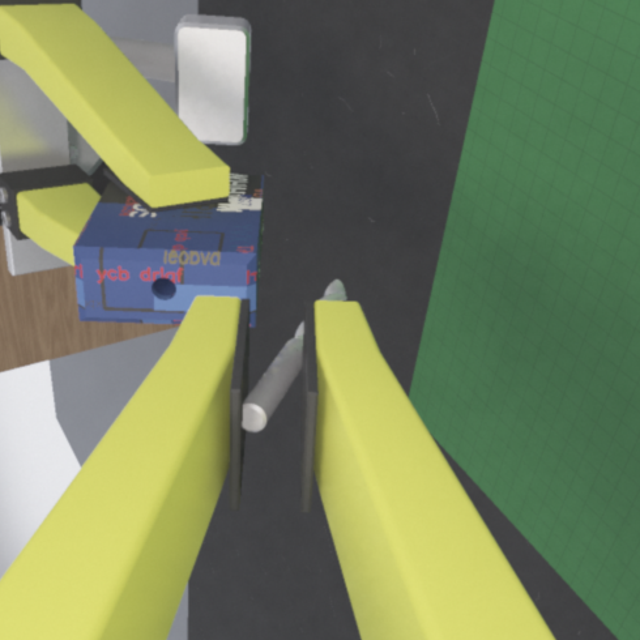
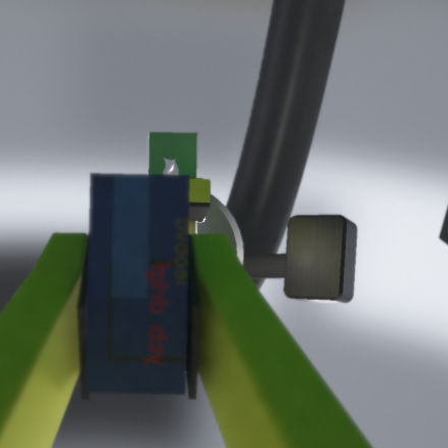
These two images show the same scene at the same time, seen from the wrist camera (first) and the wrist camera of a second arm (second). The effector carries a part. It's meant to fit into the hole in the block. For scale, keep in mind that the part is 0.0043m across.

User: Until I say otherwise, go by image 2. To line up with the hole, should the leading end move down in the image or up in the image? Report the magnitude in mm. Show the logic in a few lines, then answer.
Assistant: Leading end at (167, 155), hole at (146, 292)
Gap along the axis ≈ 7.0 mm
Pushed straight in, it lands at (168, 149)
Its miss has a component of 143.4 px up in the image
Scale that way ≈ 4.17 px/mm
Offset = 143.4 / 4.17 = 34.4 mm
So: Down, 34.4 mm
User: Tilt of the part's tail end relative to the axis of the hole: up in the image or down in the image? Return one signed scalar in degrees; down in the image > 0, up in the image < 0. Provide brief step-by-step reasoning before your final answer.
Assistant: Leading end at (167, 155)
10 mm back along its center line: (170, 173)
If it were straight, that would be at (167, 164)
The difference has a component of 9.9 px down in the image
At about 3.77 px/mm, that's 9.9 / 3.77 = 2.6 mm
Its tail end leans asin(2.6 / 10) = 15° that way, so its leading end points up in the image
So: 15
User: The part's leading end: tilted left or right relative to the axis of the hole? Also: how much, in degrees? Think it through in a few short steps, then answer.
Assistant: Leading end at (167, 155)
10 mm back along its center line: (170, 173)
If it were straight, that would be at (167, 164)
The difference has a component of 3.3 px right
At about 3.79 px/mm, that's 3.3 / 3.79 = 0.9 mm
Its tail end leans asin(0.9 / 10) = 5° that way, so its leading end points left
So: Left, 5°
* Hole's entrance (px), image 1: (164, 288)
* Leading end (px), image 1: (339, 289)
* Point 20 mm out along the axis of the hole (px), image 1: (149, 335)
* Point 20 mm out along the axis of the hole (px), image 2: (148, 294)
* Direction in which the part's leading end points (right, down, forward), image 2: [-0.08, -0.28, -0.96]
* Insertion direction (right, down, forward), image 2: [0.01, -0.02, -1.00]
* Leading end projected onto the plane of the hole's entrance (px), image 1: (338, 274)
